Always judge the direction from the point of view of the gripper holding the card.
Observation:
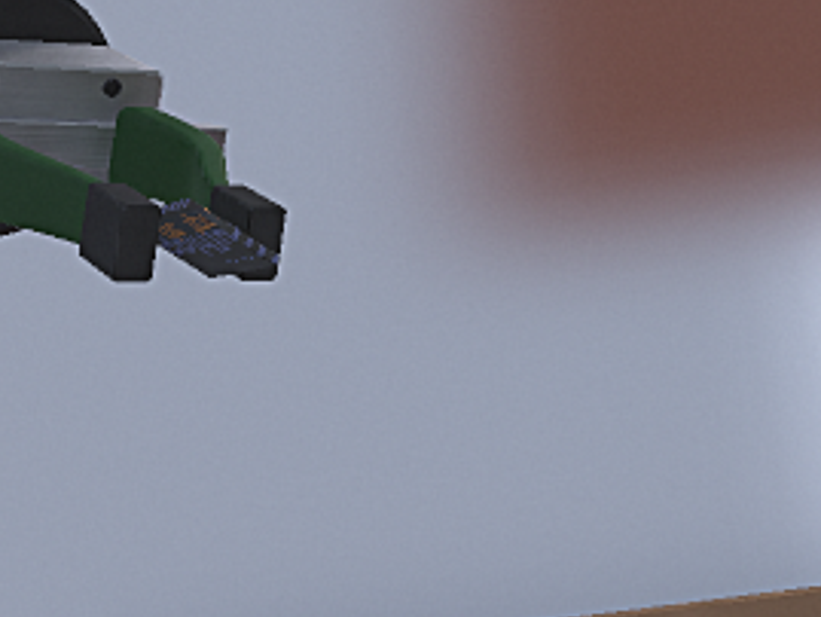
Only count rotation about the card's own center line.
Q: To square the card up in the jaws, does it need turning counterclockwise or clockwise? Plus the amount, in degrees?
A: 30° clockwise
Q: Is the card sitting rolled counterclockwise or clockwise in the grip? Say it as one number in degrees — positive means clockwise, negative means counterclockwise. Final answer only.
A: -30
